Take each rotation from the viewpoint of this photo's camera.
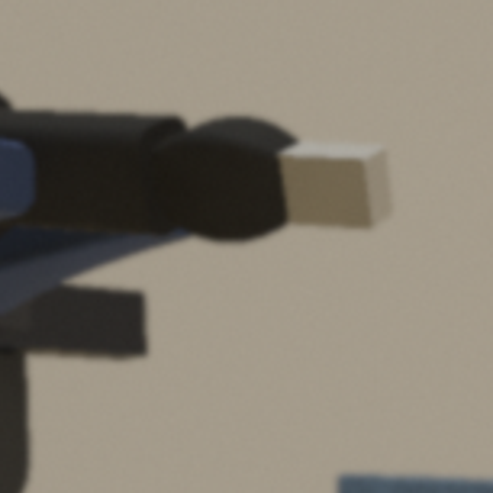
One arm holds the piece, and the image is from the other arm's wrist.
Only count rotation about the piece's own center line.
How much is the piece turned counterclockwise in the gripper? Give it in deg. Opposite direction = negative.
+24

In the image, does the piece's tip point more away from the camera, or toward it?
Toward
